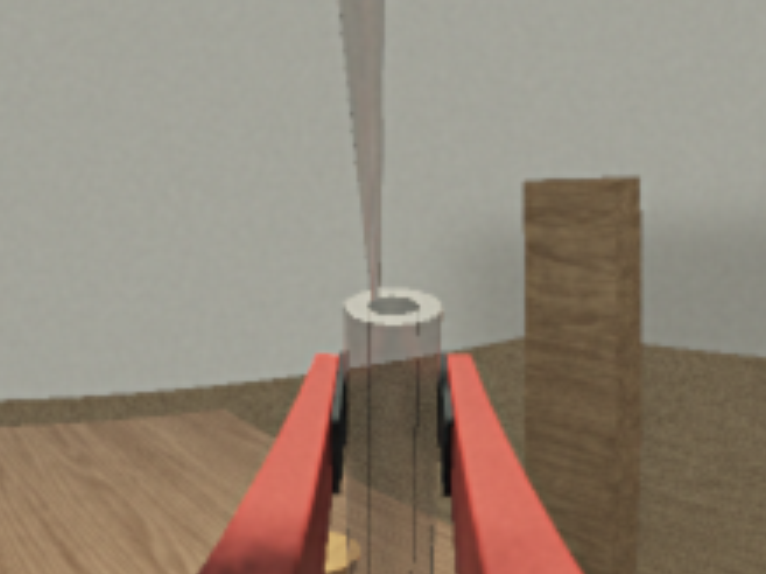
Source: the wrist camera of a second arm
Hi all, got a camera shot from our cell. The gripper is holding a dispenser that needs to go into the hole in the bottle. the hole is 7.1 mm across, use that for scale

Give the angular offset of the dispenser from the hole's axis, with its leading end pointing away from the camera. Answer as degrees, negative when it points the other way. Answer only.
21

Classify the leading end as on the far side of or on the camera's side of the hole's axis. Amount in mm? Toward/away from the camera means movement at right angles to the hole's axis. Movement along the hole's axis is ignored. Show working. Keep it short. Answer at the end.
Leading end at (375, 298), hole at (393, 305)
Gap along the axis ≈ 4.1 mm
Pushed straight in, it lands at (375, 327)
Its miss has a component of 22.0 px towards the camera
Scale that way ≈ 2.89 px/mm
Offset = 22.0 / 2.89 = 7.6 mm
Answer: 7.6 mm to the camera's side

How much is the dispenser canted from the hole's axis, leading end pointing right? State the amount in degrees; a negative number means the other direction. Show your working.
Leading end at (375, 298)
30 mm back along its center line: (365, 96)
If it were straight, that would be at (375, 67)
The difference has a component of 8.3 px left
At about 8.67 px/mm, that's 8.3 / 8.67 = 1.0 mm
Its rear end leans asin(1.0 / 30) = 2° that way, so its leading end points right
Answer: 2

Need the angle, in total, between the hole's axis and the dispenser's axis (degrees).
21
